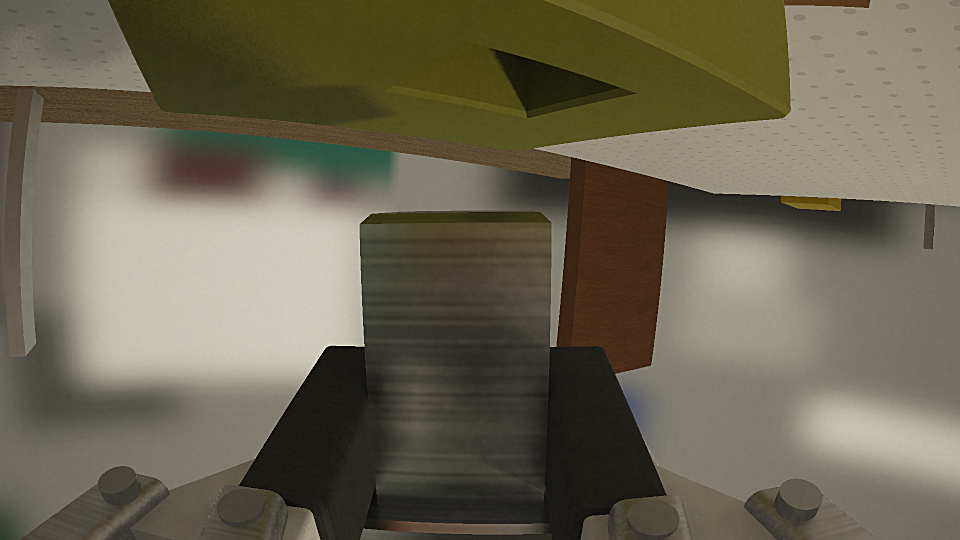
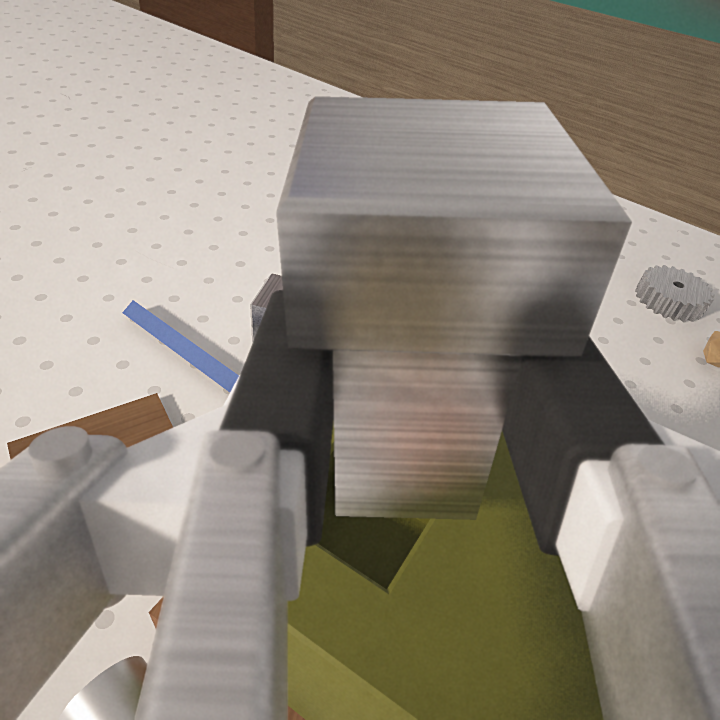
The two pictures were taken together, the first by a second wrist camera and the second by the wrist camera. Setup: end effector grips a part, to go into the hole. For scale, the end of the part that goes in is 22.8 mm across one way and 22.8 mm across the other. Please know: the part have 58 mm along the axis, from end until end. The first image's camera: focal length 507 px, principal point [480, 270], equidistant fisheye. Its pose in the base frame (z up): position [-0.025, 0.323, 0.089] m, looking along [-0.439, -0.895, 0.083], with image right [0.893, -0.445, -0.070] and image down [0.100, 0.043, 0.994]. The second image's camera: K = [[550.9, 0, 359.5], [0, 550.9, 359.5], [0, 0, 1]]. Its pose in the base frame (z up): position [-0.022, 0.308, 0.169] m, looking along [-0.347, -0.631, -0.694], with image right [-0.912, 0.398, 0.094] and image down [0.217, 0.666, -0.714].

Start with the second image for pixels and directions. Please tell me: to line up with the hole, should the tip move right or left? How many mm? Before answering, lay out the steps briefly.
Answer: Tip at [402, 465], hole at [365, 500]
Gap along the axis ≈ 19.1 mm
Pushed straight in, it lands at [388, 520]
Its miss has a component of 26.9 px right
Scale that way ≈ 4.88 px/mm
Offset = 26.9 / 4.88 = 5.5 mm
Answer: 5.5 mm left
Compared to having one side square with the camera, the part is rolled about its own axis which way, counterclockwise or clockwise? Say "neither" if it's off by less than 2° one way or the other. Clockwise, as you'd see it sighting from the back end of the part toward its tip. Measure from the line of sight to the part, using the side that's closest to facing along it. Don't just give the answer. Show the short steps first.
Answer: Across its tip, its midline runs from [345, 464] to [459, 467]
Square to the camera, that would run from [346, 458] to [460, 473]
So it's rolled about 7° counterclockwise
Answer: Counterclockwise
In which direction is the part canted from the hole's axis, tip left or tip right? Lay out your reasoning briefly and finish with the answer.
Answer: Tip at [402, 465]
50 mm back along its center line: [432, 205]
If it were straight, that would be at [466, 216]
The difference has a component of 35.6 px left
At about 8.53 px/mm, that's 35.6 / 8.53 = 4.2 mm
Its back end leans asin(4.2 / 50) = 5° that way, so its tip points right
Answer: Right
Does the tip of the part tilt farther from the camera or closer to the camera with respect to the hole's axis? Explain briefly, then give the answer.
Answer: If it were straight, the part would be seen about 36° from end-on
It's seen about 38° from end-on
Its back end leans 38 - 36 = 2° farther from the camera, so its tip points closer to the camera
Answer: Closer
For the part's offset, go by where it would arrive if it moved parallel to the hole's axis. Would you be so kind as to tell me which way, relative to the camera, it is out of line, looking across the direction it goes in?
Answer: Toward the camera
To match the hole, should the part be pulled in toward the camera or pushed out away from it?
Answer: Pushed out
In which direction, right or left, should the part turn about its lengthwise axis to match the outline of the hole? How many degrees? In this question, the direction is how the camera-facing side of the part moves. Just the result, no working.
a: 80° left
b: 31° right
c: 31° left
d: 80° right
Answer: c
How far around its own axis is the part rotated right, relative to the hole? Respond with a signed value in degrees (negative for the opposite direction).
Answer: +31
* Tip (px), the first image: [460, 211]
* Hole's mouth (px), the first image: [503, 88]
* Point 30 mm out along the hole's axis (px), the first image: [489, 288]
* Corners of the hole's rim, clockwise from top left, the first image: [392, 91], [468, 45], [627, 92], [525, 116]
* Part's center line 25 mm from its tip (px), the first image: [462, 383]
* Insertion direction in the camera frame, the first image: [0.07, -0.99, -0.08]
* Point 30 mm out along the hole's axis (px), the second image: [383, 406]
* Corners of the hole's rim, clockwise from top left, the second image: [347, 431], [448, 488], [387, 587], [276, 513]
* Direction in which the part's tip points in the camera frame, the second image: [-0.02, 0.75, 0.66]
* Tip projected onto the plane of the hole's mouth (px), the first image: [470, 79]
